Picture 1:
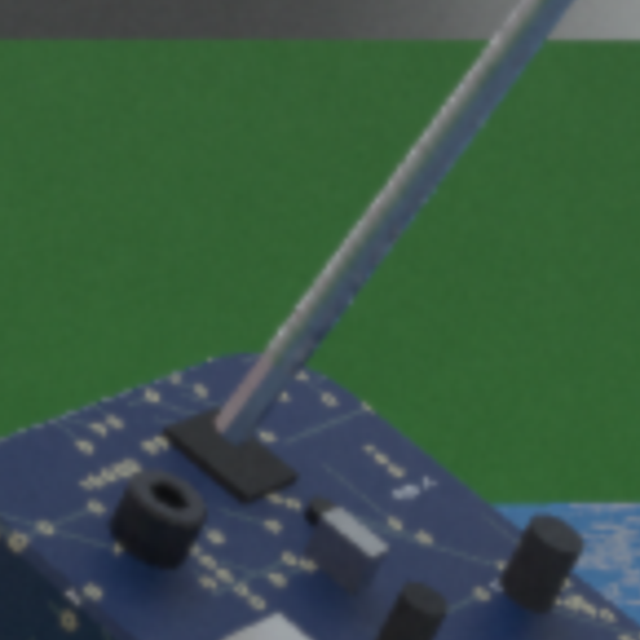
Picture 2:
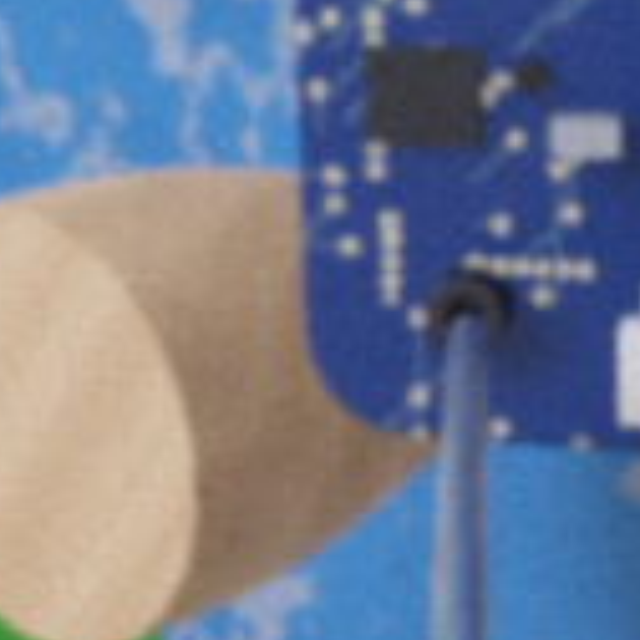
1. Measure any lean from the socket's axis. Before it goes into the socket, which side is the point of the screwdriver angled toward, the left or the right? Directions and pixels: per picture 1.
It's angled toward the left.

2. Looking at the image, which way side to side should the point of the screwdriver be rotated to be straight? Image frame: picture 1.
Right

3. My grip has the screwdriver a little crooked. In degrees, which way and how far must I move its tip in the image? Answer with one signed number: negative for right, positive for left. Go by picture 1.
-8°

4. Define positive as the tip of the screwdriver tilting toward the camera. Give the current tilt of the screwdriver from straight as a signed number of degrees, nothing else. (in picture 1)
-7

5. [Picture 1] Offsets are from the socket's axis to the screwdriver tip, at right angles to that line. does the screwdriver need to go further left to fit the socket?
yes

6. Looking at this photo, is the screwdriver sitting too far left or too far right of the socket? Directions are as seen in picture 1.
It's sitting too far right.
